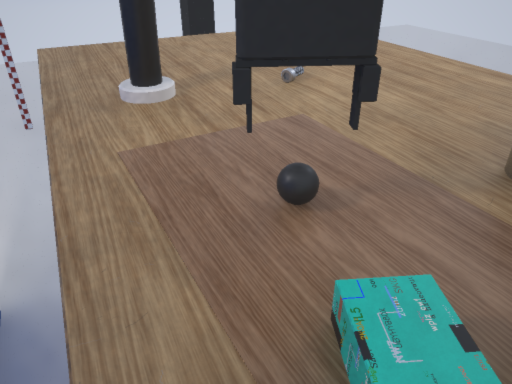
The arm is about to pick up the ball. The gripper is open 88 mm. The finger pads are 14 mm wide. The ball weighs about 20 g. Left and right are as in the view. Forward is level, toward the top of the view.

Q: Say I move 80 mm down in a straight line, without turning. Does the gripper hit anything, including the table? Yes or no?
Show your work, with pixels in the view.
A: Path of the gripper's tip: (301, 128) to (297, 205)
Height above the table: 74 mm to -6 mm
After 74 mm, a finger hits the table at (344, 194).
Answer: Yes
